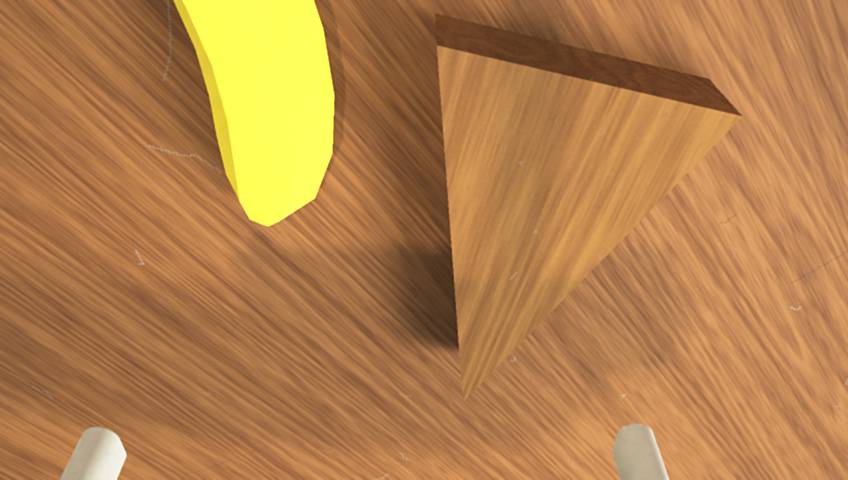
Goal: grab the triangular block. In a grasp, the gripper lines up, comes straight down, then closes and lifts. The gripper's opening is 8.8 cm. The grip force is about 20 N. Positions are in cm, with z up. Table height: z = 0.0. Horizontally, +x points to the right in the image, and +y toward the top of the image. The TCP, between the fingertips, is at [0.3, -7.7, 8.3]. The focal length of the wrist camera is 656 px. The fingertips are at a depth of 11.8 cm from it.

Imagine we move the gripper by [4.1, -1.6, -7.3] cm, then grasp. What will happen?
It slips out as the fingers close.

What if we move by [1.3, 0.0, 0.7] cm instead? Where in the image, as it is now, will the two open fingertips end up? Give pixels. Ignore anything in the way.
[185, 475] and [698, 472]
